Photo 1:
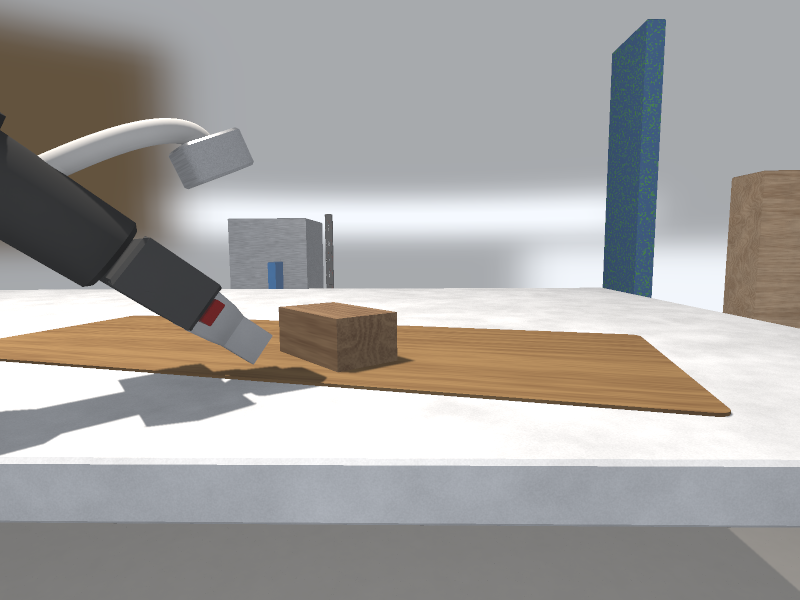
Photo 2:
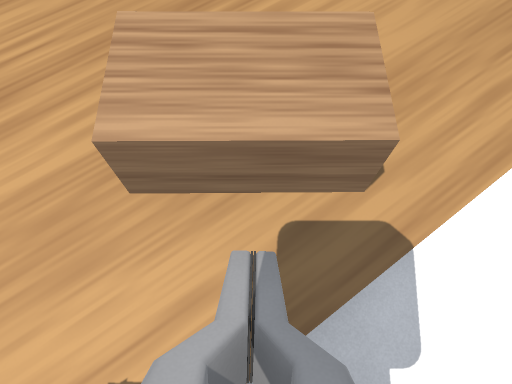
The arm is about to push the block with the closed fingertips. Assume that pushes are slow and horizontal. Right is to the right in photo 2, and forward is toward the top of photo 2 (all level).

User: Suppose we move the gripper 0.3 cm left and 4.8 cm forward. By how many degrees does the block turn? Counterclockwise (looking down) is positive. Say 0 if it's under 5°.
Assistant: 0

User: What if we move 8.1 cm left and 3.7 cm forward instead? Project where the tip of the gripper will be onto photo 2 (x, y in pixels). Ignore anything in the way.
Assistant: (6, 167)

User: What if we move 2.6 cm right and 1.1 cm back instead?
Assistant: (347, 321)
